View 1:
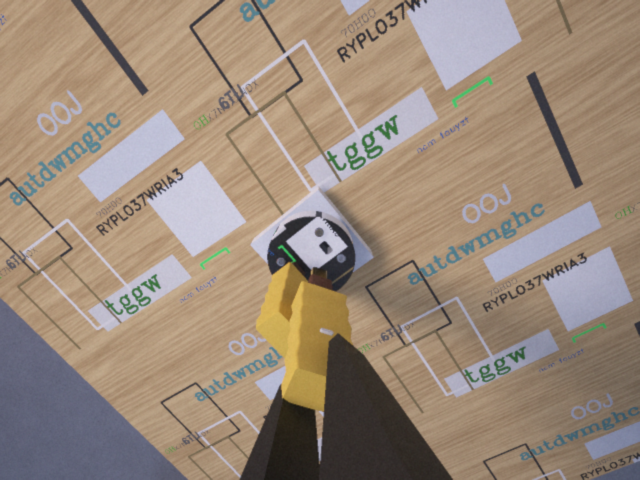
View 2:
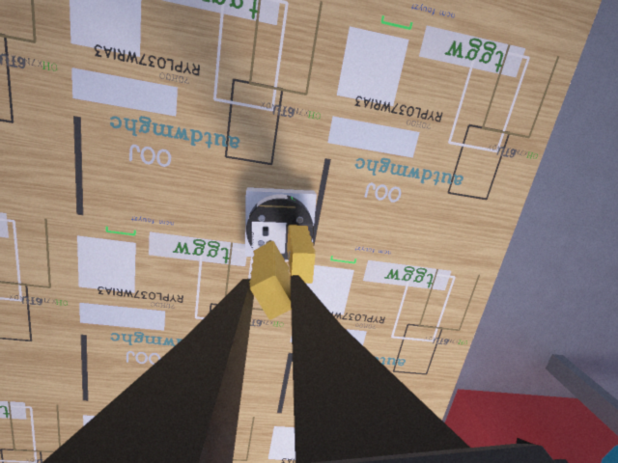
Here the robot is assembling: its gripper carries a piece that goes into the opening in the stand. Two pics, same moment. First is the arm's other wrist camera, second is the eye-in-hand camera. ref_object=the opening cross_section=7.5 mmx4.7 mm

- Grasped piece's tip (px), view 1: (318, 272)
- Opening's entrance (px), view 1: (325, 247)
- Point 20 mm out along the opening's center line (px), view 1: (326, 262)
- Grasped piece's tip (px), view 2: (270, 245)
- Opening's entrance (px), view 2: (265, 231)
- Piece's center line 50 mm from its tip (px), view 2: (271, 278)
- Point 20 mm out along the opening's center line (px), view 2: (264, 241)
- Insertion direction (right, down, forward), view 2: [-0.08, -0.32, 0.95]
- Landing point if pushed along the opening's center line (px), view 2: (271, 231)
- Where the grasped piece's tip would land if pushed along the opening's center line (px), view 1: (319, 251)

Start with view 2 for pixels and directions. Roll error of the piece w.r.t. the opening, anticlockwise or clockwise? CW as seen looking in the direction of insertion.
Anticlockwise

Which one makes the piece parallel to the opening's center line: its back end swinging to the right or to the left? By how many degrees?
Left, 0.9 degrees

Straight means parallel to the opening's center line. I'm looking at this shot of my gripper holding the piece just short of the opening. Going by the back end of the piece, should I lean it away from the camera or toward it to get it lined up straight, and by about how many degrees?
Away from the camera, 3.0°

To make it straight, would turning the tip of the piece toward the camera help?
Yes

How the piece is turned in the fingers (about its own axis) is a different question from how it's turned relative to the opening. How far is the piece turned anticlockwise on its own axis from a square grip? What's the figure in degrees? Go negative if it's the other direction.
23.2

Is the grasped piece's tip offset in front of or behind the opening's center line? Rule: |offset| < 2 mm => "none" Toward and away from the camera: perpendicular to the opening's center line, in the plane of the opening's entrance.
none
